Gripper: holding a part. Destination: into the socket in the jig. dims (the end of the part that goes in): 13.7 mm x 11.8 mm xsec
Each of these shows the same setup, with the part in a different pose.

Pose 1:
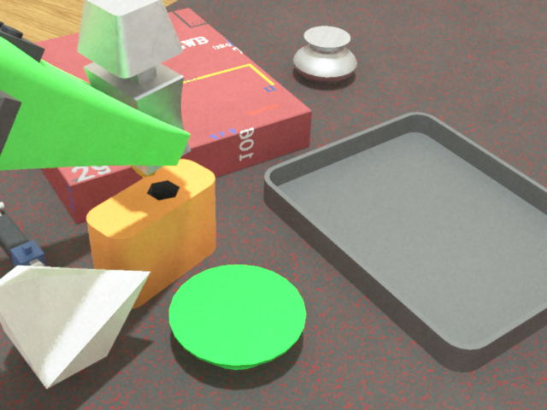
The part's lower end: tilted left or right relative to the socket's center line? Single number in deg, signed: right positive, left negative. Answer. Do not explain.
+2

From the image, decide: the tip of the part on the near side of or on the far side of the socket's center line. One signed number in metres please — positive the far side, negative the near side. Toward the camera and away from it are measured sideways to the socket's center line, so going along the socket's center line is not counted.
+0.002

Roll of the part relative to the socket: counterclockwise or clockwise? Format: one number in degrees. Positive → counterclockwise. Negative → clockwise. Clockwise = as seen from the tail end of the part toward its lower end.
-5
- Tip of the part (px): (147, 171)
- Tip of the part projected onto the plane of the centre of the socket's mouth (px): (148, 189)
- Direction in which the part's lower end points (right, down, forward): [0.01, 0.75, 0.66]

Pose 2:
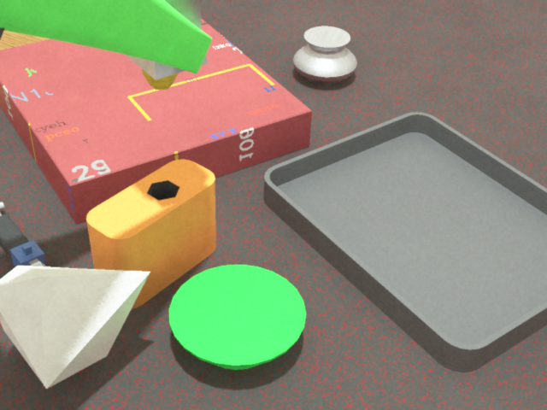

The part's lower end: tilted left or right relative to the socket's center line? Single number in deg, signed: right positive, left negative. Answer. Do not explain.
0

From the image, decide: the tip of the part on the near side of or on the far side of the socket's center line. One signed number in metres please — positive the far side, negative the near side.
+0.002

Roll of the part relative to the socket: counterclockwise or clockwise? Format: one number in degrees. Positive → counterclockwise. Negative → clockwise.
-14
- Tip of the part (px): (161, 84)
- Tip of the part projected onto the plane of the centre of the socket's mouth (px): (168, 187)
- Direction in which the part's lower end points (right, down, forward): [-0.03, 0.77, 0.63]

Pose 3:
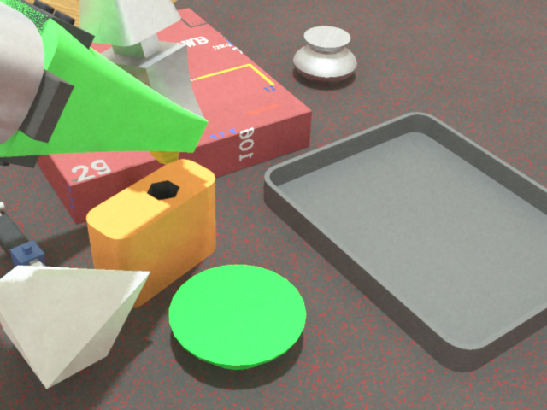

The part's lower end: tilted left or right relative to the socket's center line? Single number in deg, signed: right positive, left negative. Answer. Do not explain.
+11

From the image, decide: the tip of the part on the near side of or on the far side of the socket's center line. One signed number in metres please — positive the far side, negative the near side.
+0.003

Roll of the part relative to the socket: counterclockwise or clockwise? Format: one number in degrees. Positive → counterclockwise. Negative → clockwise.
+1
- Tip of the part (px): (169, 159)
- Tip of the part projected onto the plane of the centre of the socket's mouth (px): (170, 185)
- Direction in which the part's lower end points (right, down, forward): [0.19, 0.83, 0.53]

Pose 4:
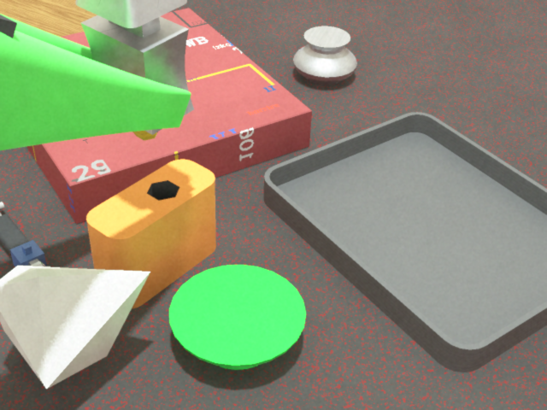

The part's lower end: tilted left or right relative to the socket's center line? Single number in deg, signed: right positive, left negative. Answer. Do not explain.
+2

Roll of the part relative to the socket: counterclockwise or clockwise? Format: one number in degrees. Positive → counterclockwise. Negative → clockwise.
0
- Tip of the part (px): (147, 134)
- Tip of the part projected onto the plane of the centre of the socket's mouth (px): (151, 190)
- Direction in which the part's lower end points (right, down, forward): [-0.01, 0.75, 0.66]

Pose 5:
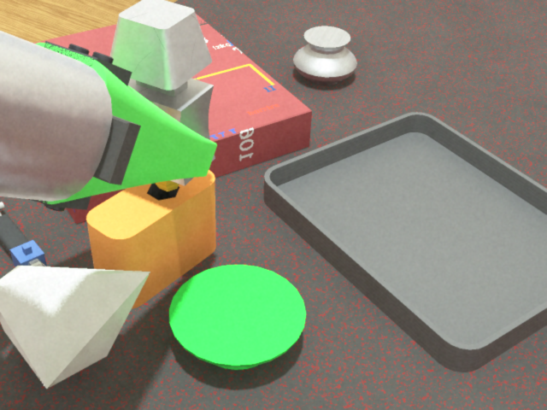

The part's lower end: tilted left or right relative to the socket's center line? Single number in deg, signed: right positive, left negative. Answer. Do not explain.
0

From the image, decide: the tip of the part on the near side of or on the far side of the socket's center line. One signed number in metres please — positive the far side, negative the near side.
0.000

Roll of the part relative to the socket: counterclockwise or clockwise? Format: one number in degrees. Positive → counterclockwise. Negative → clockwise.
+10
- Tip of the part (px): (168, 185)
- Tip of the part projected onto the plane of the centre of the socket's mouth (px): (168, 190)
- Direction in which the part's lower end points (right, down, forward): [-0.03, 0.77, 0.63]

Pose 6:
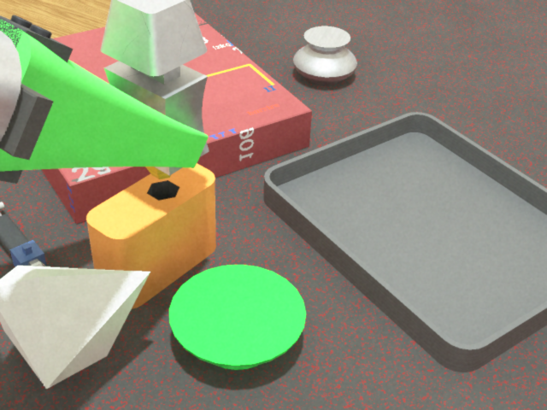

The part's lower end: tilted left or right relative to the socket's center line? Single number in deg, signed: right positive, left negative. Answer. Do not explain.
0

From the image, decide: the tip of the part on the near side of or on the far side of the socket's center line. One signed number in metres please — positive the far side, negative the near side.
0.000

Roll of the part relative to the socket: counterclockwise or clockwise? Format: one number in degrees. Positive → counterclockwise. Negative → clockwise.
0
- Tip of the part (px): (162, 173)
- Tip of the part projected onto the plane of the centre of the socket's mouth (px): (163, 190)
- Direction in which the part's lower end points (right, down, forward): [-0.03, 0.77, 0.63]

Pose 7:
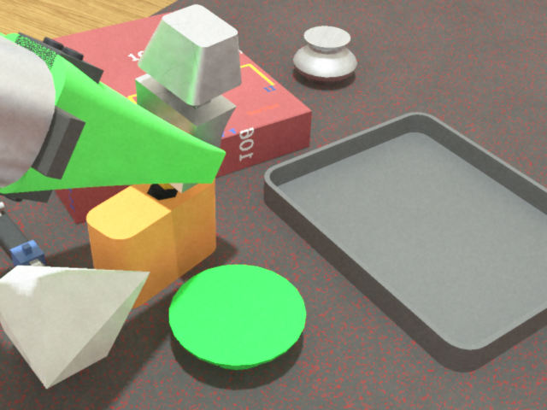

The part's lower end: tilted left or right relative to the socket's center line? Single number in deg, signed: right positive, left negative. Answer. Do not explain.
-11

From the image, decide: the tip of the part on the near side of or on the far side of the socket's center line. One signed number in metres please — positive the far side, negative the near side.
+0.001

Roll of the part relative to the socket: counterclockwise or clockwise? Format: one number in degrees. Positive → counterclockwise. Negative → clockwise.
0
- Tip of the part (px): (167, 182)
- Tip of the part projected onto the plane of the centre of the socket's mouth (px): (167, 189)
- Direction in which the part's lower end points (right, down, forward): [-0.24, 0.69, 0.68]

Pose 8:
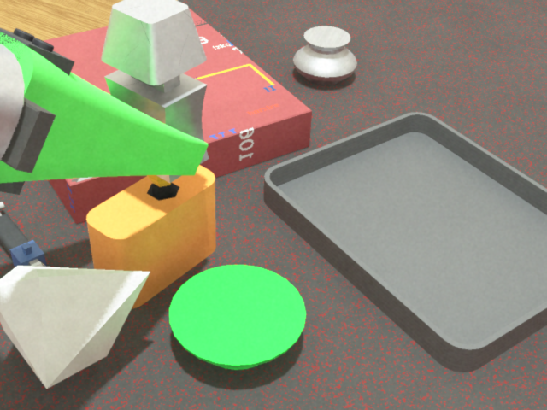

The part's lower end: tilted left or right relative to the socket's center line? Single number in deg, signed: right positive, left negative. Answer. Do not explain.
0

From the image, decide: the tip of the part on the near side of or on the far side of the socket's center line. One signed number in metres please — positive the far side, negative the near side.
0.000

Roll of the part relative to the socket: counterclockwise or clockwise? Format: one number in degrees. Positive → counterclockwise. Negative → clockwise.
0
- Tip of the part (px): (162, 180)
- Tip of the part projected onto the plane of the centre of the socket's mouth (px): (163, 190)
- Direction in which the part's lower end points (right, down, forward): [-0.03, 0.77, 0.63]
